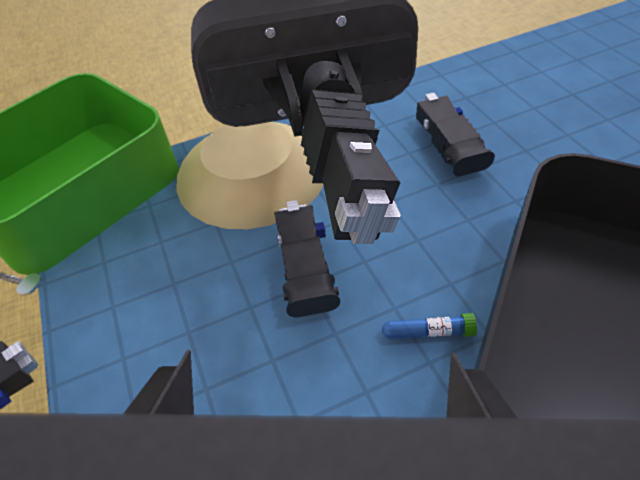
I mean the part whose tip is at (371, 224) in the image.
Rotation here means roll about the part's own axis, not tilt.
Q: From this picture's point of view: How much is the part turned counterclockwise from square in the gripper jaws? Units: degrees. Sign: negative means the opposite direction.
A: -17
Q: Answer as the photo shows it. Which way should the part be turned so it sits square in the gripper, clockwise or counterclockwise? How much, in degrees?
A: 17° counterclockwise
